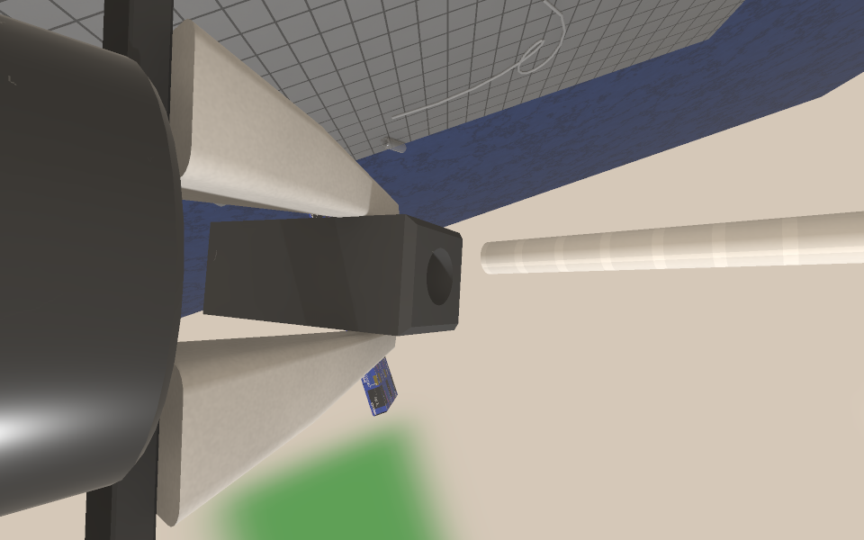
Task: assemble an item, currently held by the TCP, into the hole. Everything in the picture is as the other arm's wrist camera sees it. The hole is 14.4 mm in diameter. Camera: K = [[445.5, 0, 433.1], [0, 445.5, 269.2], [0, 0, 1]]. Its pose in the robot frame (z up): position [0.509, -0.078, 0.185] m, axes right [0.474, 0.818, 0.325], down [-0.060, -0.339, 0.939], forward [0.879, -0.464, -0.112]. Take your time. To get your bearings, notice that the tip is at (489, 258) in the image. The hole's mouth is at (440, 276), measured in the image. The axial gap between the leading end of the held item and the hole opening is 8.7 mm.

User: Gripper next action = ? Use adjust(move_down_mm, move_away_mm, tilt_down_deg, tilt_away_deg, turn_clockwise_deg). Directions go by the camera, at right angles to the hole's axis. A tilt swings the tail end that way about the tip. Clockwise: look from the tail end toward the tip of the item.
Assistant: adjust(5.1, -11.0, 3, 11, 0)

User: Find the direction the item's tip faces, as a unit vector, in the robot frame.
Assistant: [0.18, -0.94, -0.29]

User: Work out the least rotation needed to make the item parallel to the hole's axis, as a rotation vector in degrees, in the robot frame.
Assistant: [4, 4, -10]

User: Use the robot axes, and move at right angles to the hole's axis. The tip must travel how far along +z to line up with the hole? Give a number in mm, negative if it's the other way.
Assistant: 4.1

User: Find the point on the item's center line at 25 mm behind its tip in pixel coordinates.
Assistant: (582, 252)

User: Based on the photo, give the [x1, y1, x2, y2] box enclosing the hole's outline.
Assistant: [426, 248, 452, 305]

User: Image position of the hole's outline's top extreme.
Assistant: (441, 248)

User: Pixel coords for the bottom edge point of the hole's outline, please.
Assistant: (439, 305)

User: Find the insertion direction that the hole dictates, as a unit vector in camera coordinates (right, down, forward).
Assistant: [-0.88, -0.02, 0.47]

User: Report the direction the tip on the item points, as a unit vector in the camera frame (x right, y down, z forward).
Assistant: [-0.78, 0.03, 0.63]

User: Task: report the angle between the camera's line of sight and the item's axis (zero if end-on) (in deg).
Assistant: 58.2

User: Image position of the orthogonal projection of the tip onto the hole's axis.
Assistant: (472, 277)

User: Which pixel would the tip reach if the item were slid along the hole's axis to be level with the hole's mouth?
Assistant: (459, 257)
